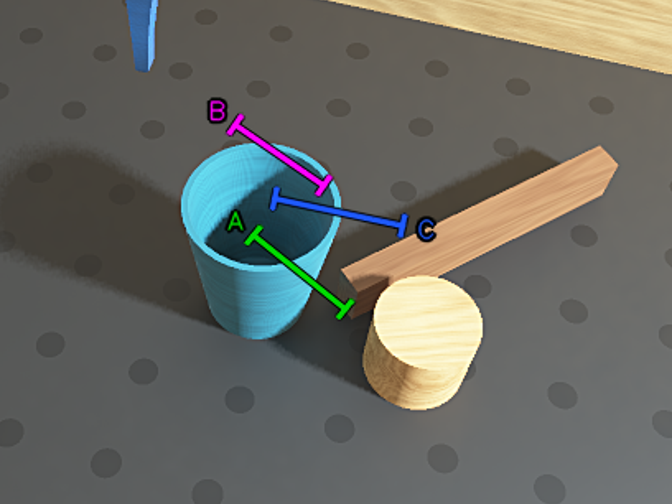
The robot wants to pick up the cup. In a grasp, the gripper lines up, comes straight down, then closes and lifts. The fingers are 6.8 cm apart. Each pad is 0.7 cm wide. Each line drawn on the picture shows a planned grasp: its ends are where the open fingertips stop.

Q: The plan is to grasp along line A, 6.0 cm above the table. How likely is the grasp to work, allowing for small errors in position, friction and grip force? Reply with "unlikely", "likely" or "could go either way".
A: likely
